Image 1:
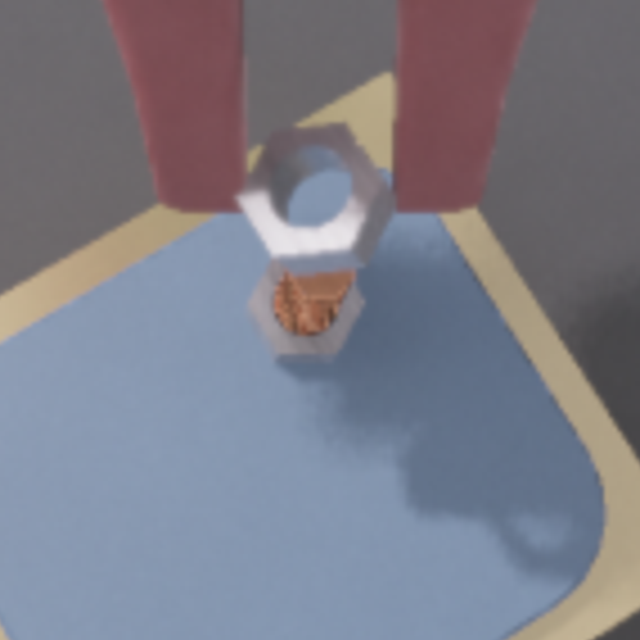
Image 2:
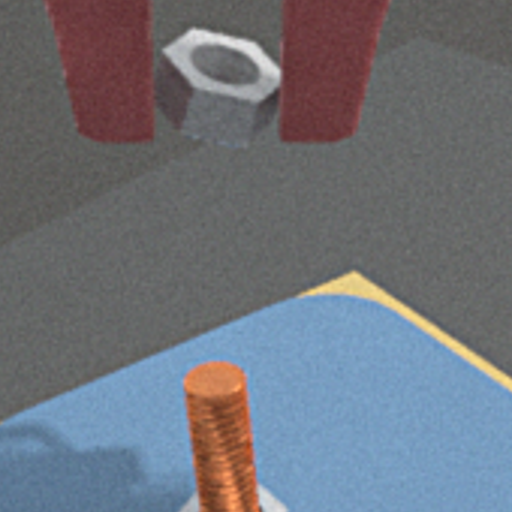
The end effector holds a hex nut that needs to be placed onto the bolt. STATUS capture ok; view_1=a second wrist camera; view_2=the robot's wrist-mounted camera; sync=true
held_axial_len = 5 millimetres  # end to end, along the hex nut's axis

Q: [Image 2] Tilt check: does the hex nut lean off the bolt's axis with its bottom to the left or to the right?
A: Left

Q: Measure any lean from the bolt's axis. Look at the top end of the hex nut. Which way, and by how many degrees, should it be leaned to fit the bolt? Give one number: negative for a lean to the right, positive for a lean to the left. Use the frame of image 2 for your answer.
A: +21°

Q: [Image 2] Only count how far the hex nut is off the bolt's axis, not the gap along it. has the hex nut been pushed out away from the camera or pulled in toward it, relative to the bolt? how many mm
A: pushed out away from the camera, 1.4 mm

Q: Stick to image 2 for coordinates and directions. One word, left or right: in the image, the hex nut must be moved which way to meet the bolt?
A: left

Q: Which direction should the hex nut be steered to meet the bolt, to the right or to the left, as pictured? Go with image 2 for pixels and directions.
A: It should be steered to the left.

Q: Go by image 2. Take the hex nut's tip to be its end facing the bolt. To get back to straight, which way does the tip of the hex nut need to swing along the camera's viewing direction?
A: Toward the camera

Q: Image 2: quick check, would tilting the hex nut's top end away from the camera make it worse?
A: no
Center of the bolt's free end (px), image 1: [322, 267]
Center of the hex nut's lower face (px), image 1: [328, 211]
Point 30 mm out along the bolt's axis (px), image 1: [361, 180]
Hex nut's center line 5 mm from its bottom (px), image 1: [310, 188]
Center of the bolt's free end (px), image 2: [214, 378]
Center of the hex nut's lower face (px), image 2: [209, 112]
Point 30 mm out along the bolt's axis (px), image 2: [181, 87]
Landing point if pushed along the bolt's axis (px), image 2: [236, 367]
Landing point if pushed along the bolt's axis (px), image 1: [298, 283]
